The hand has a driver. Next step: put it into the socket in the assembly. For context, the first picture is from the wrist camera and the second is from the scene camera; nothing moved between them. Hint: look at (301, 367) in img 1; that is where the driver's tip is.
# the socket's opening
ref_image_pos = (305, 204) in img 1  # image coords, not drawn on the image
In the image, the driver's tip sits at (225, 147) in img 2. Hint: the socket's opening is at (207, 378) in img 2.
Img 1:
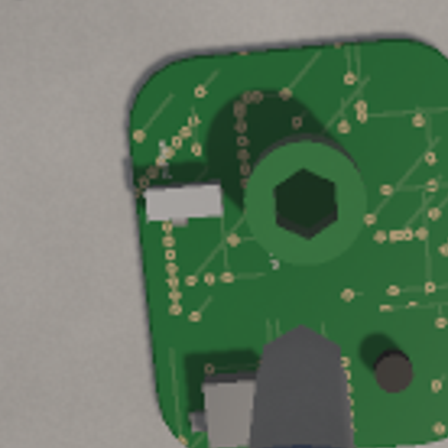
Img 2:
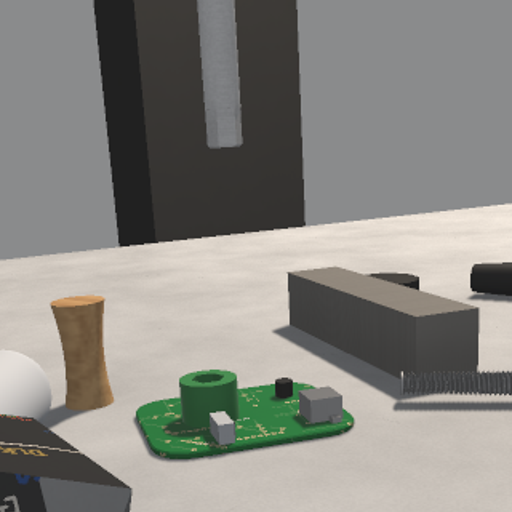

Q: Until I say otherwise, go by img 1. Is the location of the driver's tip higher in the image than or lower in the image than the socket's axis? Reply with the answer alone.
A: Lower
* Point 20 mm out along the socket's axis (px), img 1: (305, 222)
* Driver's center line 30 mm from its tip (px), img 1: (301, 431)
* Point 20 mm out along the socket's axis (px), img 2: (202, 313)
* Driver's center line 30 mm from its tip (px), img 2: (217, 30)
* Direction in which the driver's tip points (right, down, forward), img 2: [0.06, 0.95, 0.29]
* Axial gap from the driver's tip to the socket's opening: 66.3 mm
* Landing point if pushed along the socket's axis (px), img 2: (239, 374)
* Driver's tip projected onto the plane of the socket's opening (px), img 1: (301, 272)
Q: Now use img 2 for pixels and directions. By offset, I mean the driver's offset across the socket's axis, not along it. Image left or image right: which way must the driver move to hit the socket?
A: Image left
